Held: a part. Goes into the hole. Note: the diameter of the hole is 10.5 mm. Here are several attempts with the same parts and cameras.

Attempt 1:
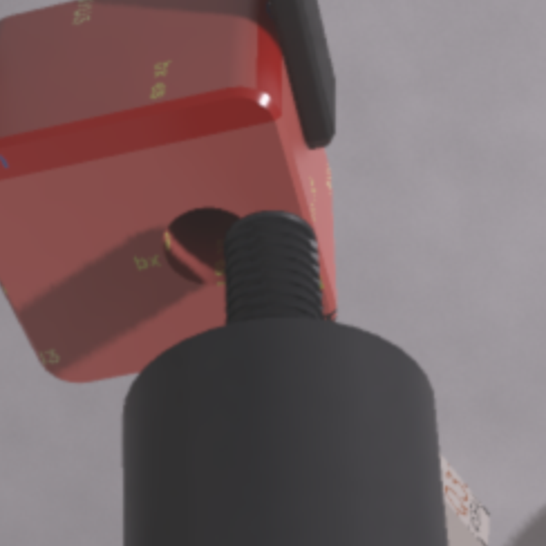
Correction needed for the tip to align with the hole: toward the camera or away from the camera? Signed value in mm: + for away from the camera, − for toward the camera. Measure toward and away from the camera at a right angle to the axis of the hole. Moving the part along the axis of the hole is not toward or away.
6

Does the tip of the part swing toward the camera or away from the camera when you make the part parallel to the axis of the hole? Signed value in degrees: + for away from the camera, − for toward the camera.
9.5
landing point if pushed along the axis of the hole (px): [271, 208]

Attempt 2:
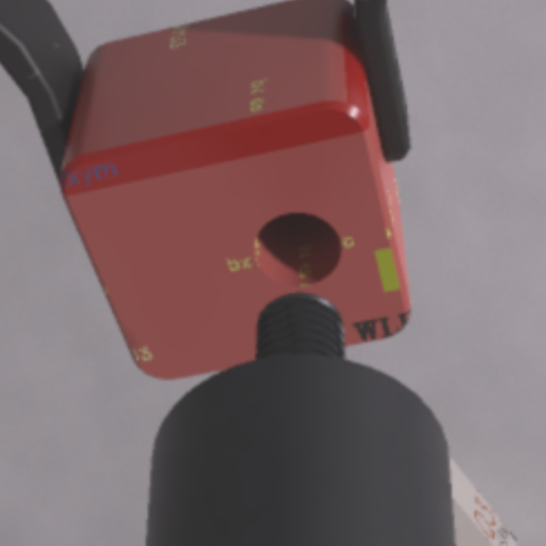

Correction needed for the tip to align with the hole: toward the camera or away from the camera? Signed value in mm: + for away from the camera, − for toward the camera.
0

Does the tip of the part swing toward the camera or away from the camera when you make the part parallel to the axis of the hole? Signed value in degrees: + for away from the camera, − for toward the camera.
0.2
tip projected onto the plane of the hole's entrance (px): [299, 250]

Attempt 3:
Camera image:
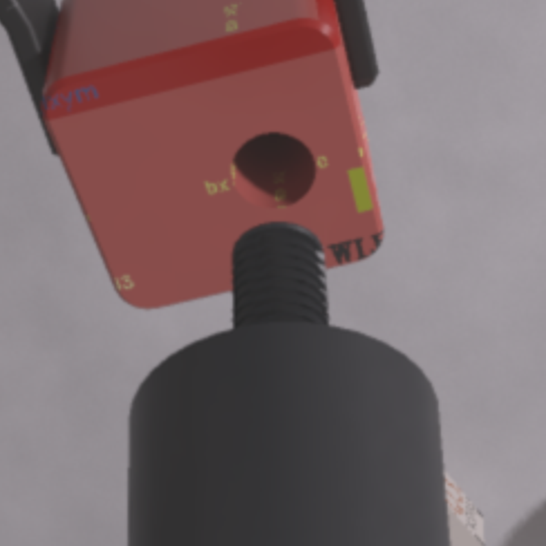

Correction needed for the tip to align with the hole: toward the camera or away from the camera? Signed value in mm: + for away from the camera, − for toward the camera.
6

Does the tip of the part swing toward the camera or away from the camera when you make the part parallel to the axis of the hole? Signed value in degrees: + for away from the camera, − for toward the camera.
11.5
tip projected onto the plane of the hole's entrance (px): [268, 126]

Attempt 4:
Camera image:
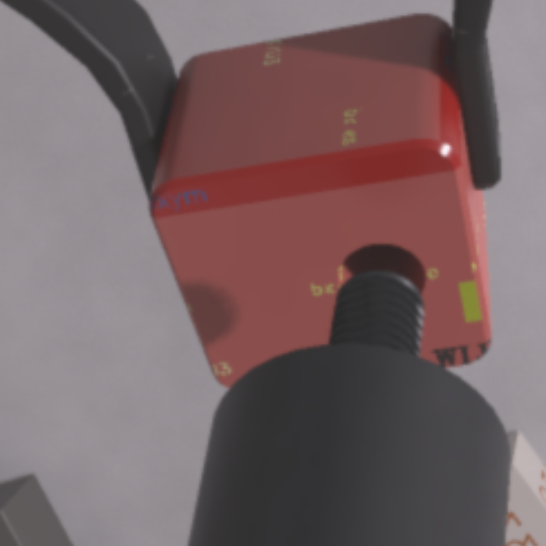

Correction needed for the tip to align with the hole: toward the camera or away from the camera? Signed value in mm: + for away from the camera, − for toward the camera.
7

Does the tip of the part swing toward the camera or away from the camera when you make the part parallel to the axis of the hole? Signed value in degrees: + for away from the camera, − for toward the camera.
0.2
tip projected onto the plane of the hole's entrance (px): [382, 234]

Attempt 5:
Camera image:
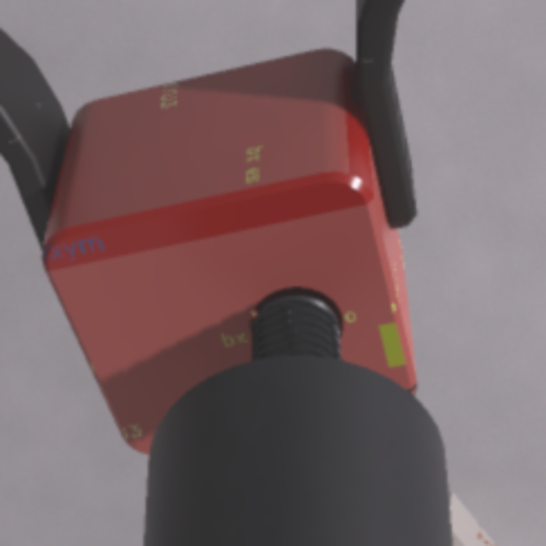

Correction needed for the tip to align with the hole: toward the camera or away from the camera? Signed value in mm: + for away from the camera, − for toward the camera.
0

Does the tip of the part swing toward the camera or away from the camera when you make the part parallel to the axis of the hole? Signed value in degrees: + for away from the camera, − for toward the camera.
0.0
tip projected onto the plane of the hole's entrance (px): [295, 325]

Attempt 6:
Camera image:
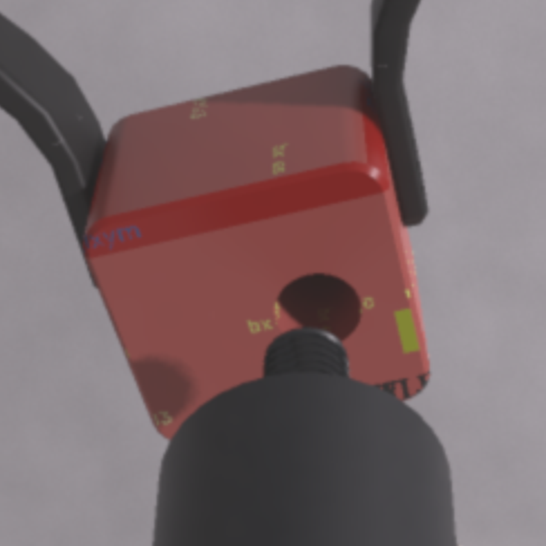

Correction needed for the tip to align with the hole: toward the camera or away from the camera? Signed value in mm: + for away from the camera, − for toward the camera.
0

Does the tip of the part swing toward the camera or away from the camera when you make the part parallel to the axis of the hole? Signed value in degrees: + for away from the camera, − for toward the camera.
0.2
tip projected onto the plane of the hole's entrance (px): [305, 310]

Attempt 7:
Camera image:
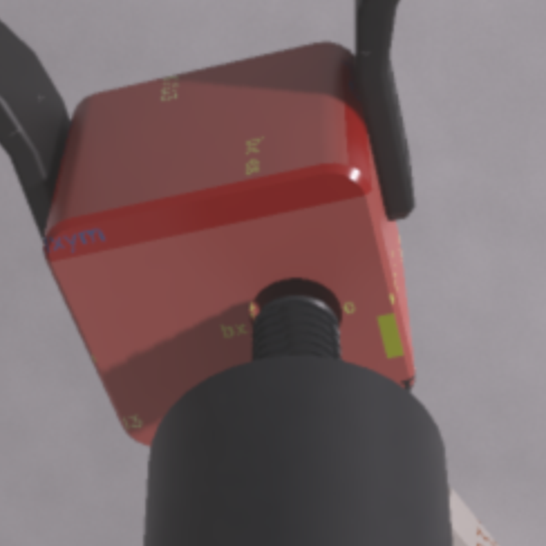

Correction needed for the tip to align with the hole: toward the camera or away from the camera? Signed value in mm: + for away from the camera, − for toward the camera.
0

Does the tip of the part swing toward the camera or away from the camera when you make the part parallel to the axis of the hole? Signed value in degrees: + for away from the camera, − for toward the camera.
0.0
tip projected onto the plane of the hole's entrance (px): [295, 316]

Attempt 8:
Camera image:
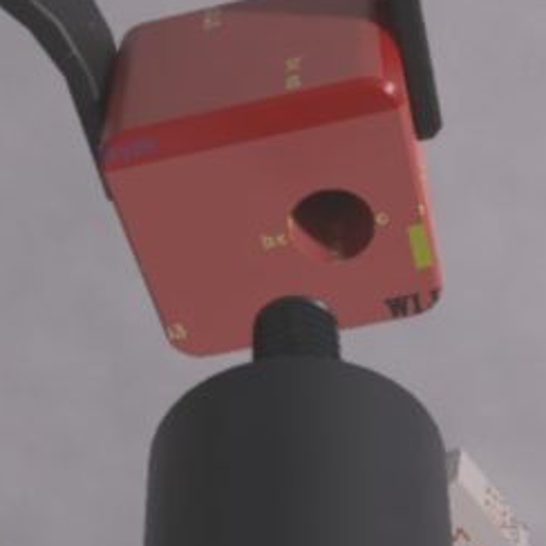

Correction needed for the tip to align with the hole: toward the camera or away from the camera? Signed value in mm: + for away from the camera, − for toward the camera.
-1

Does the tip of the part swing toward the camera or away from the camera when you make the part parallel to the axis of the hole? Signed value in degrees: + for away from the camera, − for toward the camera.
0.0
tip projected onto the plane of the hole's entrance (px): [294, 236]
